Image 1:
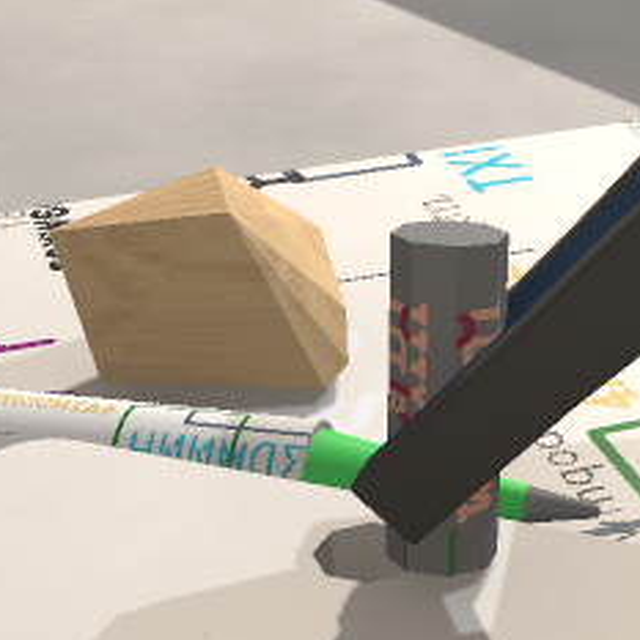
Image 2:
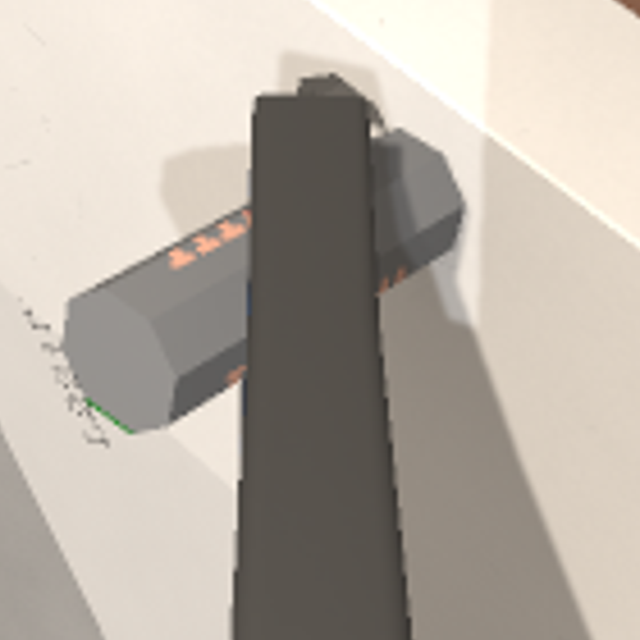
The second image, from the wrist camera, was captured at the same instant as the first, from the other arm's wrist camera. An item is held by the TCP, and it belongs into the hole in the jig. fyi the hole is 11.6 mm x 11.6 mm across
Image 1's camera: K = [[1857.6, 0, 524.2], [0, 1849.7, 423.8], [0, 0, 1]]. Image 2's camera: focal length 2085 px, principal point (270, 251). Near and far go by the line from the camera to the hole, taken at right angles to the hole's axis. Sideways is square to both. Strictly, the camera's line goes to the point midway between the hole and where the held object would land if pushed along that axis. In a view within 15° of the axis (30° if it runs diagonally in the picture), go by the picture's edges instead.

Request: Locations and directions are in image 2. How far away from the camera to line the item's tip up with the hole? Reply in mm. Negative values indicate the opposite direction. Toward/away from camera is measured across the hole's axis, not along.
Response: 4.1
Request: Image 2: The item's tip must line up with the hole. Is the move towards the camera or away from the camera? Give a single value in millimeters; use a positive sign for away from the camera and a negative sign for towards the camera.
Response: 4.1
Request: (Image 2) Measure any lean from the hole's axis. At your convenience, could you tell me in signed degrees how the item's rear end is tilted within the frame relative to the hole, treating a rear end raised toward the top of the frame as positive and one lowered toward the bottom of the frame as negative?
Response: +5°
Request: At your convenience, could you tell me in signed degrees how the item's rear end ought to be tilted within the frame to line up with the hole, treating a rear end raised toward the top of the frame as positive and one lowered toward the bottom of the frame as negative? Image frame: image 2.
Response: -5°
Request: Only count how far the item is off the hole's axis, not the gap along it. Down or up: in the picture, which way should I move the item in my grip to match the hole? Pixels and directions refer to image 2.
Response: up
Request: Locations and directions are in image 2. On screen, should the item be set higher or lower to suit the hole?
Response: higher
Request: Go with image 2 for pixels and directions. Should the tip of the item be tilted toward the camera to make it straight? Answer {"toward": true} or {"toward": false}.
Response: {"toward": true}
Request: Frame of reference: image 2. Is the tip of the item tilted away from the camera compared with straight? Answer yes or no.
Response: yes
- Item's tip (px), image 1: (441, 554)
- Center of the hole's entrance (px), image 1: (369, 551)
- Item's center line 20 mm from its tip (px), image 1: (446, 376)
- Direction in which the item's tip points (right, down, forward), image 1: [-0.04, 0.95, 0.32]
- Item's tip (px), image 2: (408, 194)
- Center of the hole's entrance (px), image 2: (344, 135)
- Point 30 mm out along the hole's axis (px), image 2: (92, 312)
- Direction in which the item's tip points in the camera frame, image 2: [0.65, -0.37, 0.66]
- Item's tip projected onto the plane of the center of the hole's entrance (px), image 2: (417, 187)
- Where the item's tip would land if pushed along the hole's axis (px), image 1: (442, 563)
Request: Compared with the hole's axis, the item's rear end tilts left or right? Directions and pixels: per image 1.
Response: Right
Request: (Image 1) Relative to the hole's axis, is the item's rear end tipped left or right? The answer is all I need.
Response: Right
